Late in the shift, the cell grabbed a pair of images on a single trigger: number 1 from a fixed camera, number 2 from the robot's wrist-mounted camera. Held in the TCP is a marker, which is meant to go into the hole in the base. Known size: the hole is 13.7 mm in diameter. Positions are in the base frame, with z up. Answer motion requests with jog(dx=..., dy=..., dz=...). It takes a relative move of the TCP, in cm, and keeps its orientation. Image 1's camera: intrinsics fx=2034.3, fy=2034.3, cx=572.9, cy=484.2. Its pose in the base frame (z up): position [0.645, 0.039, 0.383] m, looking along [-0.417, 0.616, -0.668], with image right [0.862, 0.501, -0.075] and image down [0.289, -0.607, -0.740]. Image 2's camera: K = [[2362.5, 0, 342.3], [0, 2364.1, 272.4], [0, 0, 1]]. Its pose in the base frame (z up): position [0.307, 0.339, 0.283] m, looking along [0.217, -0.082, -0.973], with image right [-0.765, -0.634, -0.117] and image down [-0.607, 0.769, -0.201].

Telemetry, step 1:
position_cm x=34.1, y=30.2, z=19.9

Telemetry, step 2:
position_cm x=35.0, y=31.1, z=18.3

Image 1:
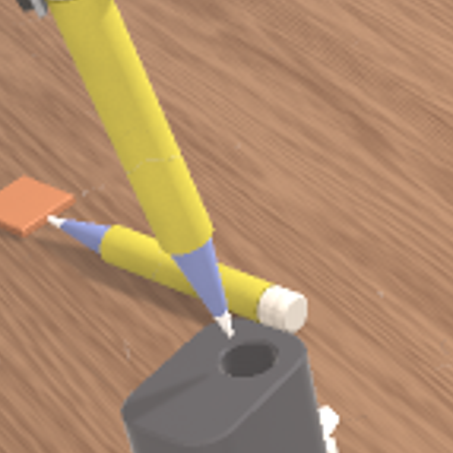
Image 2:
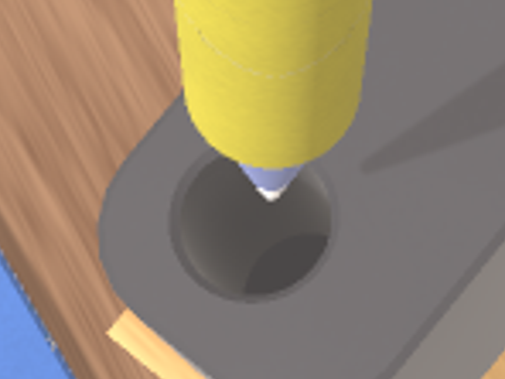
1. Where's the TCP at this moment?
x=35.0, y=31.1, z=18.3
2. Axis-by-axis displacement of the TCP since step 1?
x=0.9, y=0.9, z=-1.6
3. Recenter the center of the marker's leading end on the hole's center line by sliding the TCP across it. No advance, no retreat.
jog(dx=0.2, dy=0.2, dz=0.0)
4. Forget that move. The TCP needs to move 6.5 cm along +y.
jog(dx=0.0, dy=6.5, dz=0.0)
